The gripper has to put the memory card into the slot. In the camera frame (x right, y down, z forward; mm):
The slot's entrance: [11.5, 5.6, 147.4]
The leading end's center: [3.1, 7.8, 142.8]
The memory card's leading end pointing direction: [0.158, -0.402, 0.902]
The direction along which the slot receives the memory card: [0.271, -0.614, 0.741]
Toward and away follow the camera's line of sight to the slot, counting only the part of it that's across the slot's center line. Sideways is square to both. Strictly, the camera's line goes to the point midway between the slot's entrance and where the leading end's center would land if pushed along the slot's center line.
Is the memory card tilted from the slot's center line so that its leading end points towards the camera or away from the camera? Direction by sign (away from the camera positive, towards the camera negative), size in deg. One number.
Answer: 16.5
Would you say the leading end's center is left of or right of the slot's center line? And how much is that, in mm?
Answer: 6.8 mm left
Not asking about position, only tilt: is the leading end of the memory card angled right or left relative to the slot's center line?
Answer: Left
